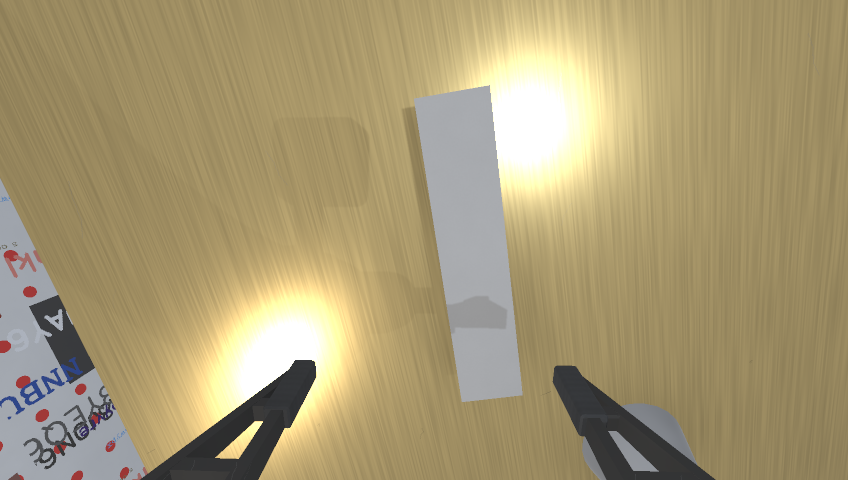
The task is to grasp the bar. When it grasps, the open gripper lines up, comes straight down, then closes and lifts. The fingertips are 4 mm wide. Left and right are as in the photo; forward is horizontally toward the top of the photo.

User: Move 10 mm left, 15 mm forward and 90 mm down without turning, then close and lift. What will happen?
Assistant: A finger hits the bar on the way in.

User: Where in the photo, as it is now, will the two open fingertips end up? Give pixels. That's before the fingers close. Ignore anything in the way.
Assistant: (349, 247) and (486, 248)

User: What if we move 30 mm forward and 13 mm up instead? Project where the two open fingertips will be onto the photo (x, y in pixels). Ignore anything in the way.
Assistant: (291, 301) and (580, 306)

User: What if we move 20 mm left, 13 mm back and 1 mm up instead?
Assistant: (259, 403) and (488, 408)
